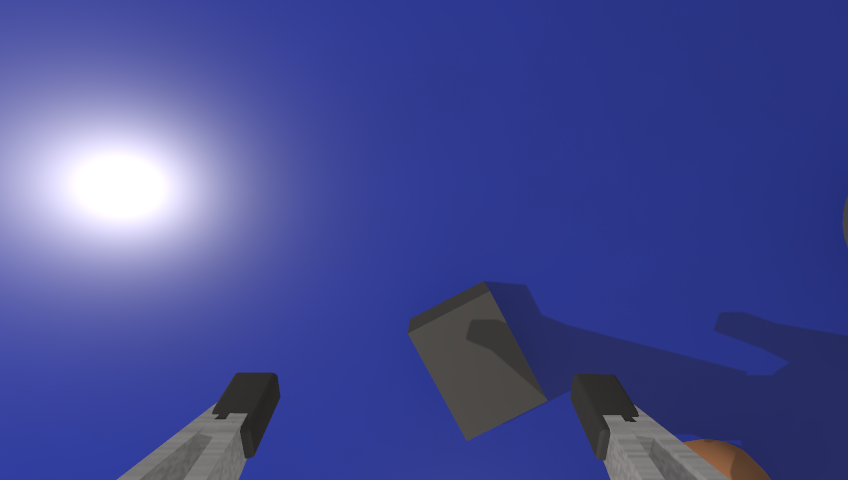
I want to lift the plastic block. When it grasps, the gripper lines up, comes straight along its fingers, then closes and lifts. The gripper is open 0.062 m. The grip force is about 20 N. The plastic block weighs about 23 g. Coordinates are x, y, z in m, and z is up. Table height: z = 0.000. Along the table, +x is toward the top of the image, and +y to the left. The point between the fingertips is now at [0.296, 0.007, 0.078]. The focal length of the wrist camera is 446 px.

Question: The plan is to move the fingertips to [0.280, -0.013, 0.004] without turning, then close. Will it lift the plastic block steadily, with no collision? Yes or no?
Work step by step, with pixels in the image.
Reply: Open fingertips: [395, 343] and [558, 344]
Their height above the table: 0.004 m
Way in: clear.
The fingers overlap it by 0.015 m from their tips.
Width at the pads: 0.040 m
Once gripped, the pads press on it about 15° from head-on.
Weight: about 23 g
Center of mass: [475, 358]
The pads can hold that.
Answer: Yes

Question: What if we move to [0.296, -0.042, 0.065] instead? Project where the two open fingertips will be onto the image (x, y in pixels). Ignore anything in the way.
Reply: [500, 361] and [755, 363]

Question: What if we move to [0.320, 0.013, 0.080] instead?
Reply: [242, 275] and [547, 276]

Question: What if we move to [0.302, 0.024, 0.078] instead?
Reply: [200, 359] and [492, 360]
